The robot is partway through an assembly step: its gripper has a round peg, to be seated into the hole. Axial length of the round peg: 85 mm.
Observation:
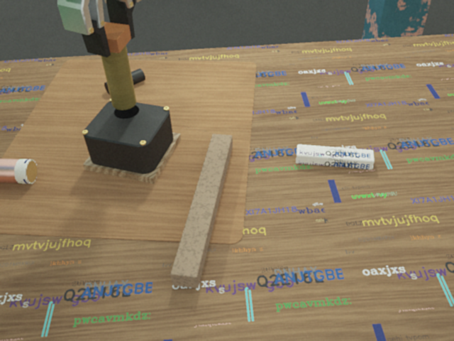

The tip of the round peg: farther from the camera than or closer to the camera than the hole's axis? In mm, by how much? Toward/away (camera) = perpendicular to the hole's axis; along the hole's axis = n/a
0 mm
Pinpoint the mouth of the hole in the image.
(126, 111)
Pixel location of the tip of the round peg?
(124, 102)
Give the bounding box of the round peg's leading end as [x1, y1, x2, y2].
[112, 95, 136, 109]
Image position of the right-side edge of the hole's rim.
(139, 108)
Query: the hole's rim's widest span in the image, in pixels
26
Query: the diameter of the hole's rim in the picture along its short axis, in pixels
14
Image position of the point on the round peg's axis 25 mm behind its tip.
(120, 83)
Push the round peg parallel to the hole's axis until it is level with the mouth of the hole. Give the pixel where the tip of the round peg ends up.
(126, 111)
